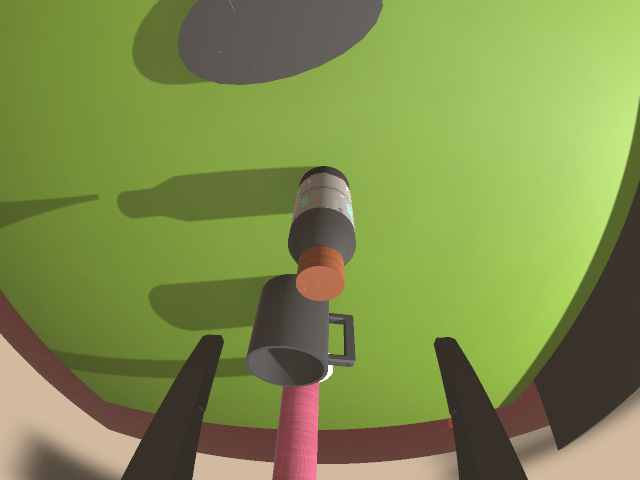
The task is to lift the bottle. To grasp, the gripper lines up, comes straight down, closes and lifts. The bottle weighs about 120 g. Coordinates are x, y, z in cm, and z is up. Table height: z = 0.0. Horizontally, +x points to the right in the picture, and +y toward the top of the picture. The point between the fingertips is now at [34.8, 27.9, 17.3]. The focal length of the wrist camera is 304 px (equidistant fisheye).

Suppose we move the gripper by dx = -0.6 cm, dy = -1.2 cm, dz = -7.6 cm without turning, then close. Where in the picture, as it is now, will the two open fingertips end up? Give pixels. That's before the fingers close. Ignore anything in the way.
[248, 252] and [392, 253]

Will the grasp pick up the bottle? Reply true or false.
true

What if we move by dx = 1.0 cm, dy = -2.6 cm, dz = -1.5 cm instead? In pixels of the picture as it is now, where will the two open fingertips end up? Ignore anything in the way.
[259, 345] and [433, 344]

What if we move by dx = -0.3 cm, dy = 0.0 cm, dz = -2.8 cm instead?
[231, 292] and [416, 294]

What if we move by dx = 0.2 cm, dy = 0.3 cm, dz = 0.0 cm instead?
[227, 335] and [441, 336]

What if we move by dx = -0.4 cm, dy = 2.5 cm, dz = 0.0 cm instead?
[199, 298] and [442, 301]

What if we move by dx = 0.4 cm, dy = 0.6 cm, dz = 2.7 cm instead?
[213, 387] and [461, 387]

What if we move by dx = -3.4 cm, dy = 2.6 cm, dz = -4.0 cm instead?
[172, 236] and [356, 237]

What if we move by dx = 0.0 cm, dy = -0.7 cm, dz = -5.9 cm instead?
[251, 263] and [407, 265]

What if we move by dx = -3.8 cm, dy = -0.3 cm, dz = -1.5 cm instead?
[162, 310] and [345, 319]
